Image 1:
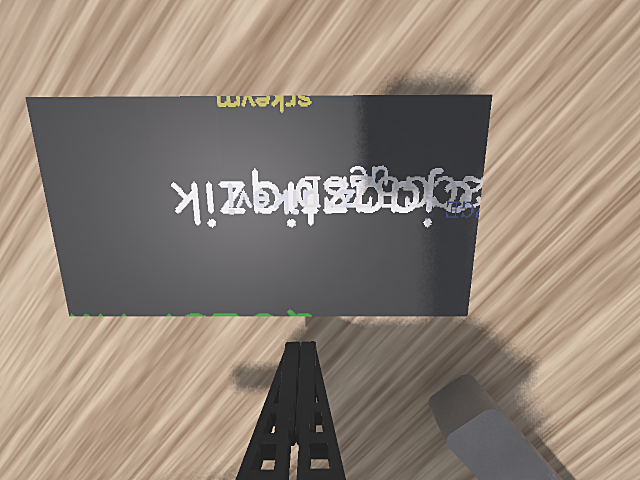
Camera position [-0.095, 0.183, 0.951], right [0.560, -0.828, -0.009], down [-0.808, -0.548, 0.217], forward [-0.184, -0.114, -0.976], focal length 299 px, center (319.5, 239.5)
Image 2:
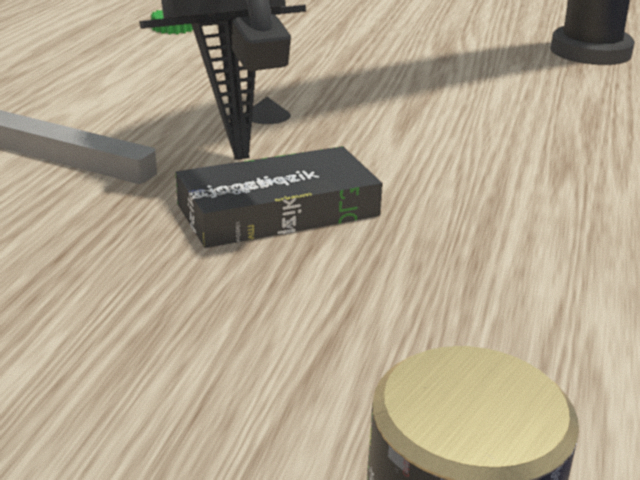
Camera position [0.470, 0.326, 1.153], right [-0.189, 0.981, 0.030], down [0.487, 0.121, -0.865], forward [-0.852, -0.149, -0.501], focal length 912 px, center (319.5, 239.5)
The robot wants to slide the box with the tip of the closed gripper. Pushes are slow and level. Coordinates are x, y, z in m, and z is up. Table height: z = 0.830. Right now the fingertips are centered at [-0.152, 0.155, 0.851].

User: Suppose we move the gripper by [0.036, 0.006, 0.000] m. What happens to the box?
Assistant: It slides, and turns counterclockwise by about 15° (seen from above).

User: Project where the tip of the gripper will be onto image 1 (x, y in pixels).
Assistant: [344, 261]

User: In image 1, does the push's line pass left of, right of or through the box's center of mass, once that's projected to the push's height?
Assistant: Right of it
